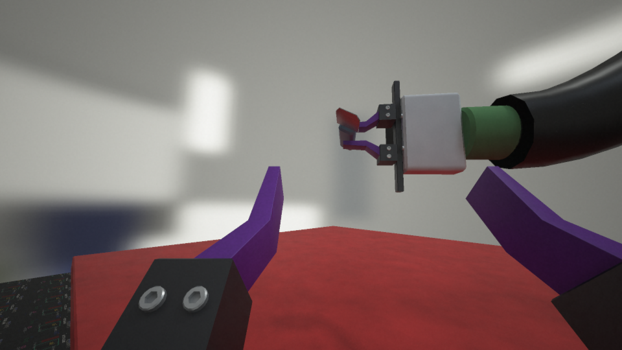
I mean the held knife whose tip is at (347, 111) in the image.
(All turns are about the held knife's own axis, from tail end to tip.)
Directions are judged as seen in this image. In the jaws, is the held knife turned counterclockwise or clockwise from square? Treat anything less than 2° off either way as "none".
Clockwise
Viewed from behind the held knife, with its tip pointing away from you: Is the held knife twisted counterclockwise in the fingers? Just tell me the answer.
Yes
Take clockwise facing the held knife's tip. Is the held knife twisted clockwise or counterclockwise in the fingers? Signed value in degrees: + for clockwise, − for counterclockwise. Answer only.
+27.2
